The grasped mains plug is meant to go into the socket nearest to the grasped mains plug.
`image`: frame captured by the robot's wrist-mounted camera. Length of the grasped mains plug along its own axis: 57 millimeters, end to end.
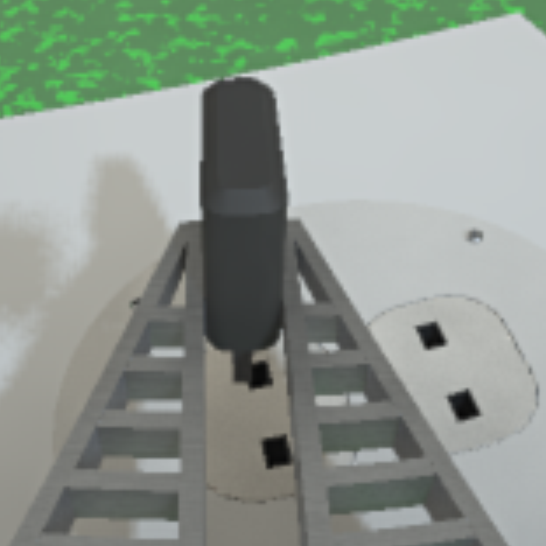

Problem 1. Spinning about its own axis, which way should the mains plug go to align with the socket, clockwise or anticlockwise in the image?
It should go anticlockwise.

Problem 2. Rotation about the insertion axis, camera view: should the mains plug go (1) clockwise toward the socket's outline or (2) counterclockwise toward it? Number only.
2

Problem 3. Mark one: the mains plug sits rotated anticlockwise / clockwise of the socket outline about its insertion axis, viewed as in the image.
clockwise

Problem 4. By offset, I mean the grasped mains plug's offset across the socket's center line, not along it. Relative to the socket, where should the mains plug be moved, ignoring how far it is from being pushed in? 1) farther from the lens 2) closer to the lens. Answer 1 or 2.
2

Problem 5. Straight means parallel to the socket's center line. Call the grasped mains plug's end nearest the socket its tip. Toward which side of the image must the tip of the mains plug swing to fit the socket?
Right

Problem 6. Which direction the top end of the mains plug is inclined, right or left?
It is inclined to the right.

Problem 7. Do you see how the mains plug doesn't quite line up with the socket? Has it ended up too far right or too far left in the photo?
It's ended up too far left.

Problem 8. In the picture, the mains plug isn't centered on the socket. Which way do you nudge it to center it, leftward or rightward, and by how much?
Rightward, 3.9 mm

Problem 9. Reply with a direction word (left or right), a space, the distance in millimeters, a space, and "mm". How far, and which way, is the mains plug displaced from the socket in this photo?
left 3.9 mm
